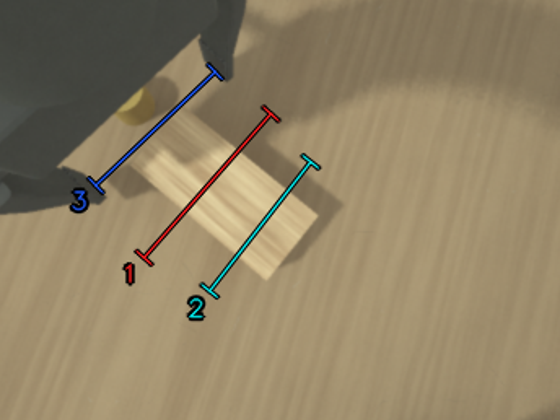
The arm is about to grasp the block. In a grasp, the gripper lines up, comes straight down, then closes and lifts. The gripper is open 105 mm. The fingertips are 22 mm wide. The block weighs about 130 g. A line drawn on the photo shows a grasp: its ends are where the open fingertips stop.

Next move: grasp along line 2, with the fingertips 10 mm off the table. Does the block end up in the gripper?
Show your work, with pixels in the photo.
Open fingertips: (209, 290) and (310, 161)
Way in: clear.
The fingers overlap it by 35 mm from their tips.
Width at the pads: 45 mm
Once gripped, the pads press on it head-on.
Weight: about 130 g
Center of mass: (225, 194), 29 mm horizontally from the middle of where it's gripped
The pads can hold that.
Answer: Yes.
